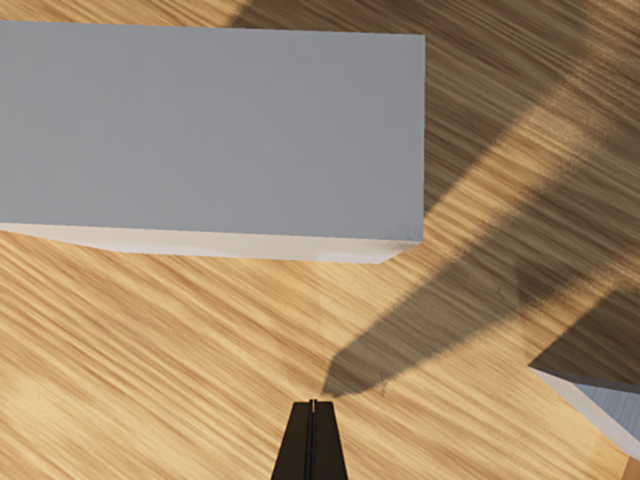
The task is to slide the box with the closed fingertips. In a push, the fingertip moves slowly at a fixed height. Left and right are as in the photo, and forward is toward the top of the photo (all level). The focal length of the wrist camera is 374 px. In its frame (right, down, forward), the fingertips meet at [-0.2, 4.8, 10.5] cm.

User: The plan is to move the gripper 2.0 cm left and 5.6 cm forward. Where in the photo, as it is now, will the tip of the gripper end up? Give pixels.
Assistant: [248, 216]

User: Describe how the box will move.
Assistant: It slides along with almost no turn.
